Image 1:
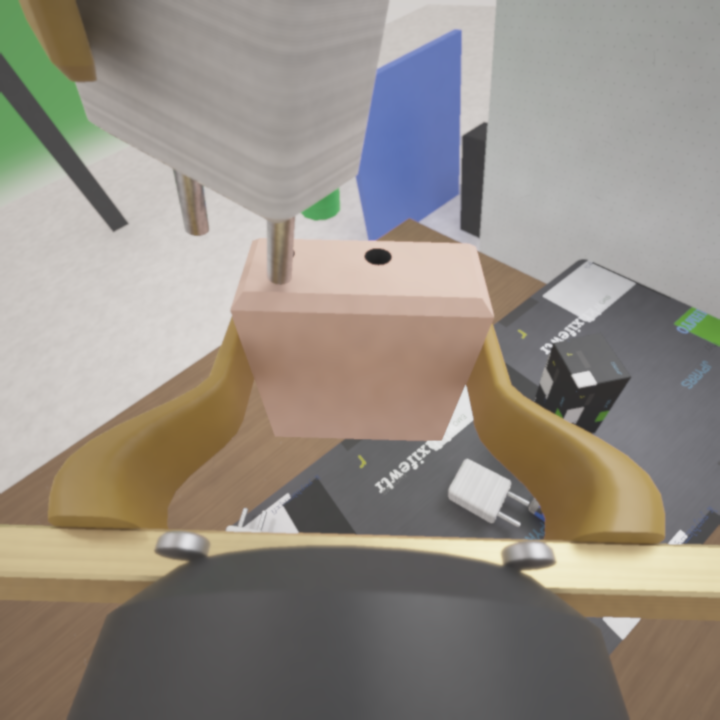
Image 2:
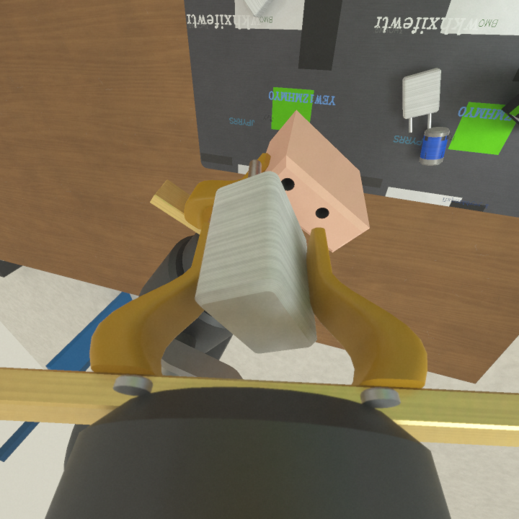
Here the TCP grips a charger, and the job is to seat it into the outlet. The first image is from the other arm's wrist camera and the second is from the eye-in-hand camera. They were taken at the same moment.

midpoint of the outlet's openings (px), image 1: (329, 255)
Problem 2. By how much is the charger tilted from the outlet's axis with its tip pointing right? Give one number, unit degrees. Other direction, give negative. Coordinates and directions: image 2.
-8
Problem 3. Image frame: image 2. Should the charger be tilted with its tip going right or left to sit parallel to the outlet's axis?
right
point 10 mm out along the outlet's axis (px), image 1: (326, 207)
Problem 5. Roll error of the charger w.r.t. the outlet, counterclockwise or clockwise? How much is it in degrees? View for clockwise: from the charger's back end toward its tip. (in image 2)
clockwise, 30°
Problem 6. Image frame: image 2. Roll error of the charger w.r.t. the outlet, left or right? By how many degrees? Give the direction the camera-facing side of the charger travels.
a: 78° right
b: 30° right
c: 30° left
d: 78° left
b
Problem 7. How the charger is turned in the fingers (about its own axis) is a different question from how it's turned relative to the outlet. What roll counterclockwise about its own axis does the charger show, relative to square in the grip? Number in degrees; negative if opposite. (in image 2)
24
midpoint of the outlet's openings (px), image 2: (305, 199)
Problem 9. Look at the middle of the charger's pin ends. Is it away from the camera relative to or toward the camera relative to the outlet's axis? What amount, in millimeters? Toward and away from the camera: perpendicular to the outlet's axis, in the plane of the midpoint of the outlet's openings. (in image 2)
toward, 5.0 mm
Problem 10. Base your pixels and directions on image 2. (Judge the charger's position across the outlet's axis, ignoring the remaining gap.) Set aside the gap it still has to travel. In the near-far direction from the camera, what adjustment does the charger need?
Move it farther from the camera.
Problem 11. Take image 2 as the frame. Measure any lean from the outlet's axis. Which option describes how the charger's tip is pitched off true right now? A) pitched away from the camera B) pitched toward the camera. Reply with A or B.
B
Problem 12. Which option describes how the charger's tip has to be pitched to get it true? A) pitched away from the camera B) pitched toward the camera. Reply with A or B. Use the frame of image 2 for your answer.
A
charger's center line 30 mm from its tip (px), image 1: (221, 52)
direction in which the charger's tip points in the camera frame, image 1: [-0.19, 0.60, 0.78]
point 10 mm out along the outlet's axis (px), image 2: (304, 214)
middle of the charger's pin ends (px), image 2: (265, 185)
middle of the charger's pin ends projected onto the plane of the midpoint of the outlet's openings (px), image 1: (241, 267)
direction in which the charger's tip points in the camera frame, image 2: [0.03, -0.78, 0.63]
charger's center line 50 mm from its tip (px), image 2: (263, 300)
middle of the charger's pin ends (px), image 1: (237, 254)
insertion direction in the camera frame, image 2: [0.16, -0.70, 0.69]
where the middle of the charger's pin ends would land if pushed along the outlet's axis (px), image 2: (266, 181)
